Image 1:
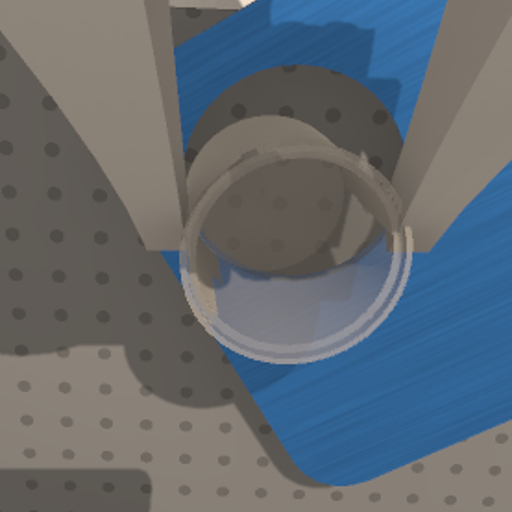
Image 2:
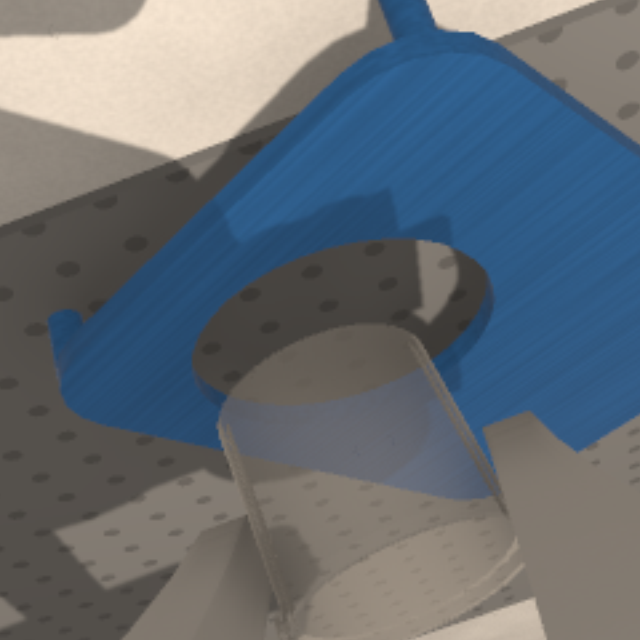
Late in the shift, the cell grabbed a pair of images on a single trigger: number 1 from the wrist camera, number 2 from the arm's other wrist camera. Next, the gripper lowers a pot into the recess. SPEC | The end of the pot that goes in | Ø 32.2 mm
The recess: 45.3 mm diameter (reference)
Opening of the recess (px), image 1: (294, 179)
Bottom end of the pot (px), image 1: (266, 197)
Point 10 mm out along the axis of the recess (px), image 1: (297, 194)
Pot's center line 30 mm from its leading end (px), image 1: (295, 254)
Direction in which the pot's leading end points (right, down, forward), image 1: [-0.12, -0.39, 0.91]
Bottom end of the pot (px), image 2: (324, 396)
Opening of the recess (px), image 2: (346, 340)
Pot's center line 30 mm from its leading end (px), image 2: (404, 574)
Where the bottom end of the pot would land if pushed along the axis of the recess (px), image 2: (313, 360)
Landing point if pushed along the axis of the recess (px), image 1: (265, 187)
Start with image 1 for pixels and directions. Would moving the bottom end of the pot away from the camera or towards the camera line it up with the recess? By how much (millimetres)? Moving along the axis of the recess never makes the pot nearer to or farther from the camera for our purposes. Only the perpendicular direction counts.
Towards, 1 mm
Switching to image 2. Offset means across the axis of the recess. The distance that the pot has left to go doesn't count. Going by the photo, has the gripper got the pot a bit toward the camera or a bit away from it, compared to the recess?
A bit away from the camera, 3 mm.
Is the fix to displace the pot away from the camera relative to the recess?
No
